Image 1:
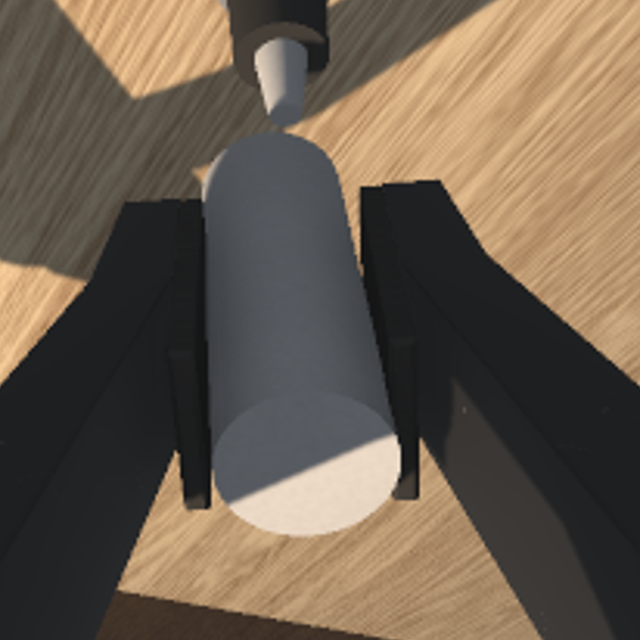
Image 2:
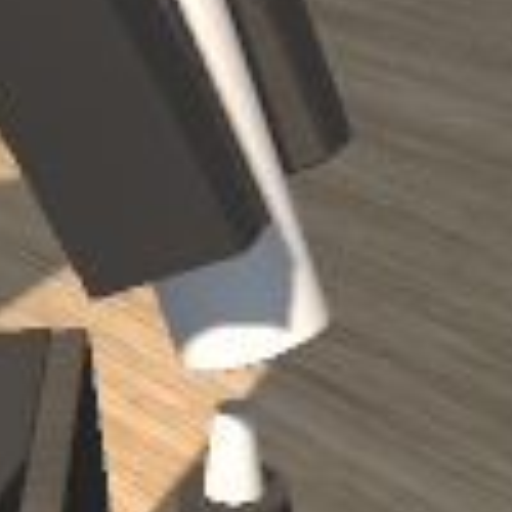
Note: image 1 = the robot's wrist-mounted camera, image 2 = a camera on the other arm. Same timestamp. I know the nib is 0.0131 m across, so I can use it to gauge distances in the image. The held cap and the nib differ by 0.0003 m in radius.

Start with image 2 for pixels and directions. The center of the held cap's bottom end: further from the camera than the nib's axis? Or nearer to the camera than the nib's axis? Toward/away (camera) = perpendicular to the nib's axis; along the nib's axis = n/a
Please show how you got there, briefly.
Image 2: leading end at x=255, y=341, nib at x=234, y=407
Image 1: leading end at x=271, y=192, nib at x=285, y=115
Let g be the gap along the axis, d the offset away from image 2's camera, and s the offset to the right in image 2
s ≈ 2.3 mm
In image 2 it looks 6.7 mm out along the axis: 0.89 g + 0.45 d = 6.7
In image 1 it looks -2.3 mm across the axis (right is positive): 0.94 d + 0.33 s = -2.3
Solving: g = 9.2 mm, d = -3.3 mm
Answer: nearer
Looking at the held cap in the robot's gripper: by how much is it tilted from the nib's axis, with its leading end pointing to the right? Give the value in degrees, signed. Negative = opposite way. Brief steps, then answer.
Leading end at x=255, y=341
10 mm back along its center line: x=224, y=250
If it were straight, that would be at x=256, y=250
The difference has a component of 31.5 px to the left
At about 10.07 px/mm, that's 31.5 / 10.07 = 3.1 mm
Its back end leans asin(3.1 / 10) = 18° that way, so its leading end points to the right
Answer: 18
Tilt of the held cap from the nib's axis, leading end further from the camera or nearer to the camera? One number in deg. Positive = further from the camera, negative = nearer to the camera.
-9
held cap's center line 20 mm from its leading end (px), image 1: x=283, y=286
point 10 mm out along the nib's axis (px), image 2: x=233, y=320
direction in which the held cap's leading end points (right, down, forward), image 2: [0.34, 0.90, 0.28]
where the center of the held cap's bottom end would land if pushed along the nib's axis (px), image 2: x=255, y=421
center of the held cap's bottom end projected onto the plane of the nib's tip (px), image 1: x=267, y=135
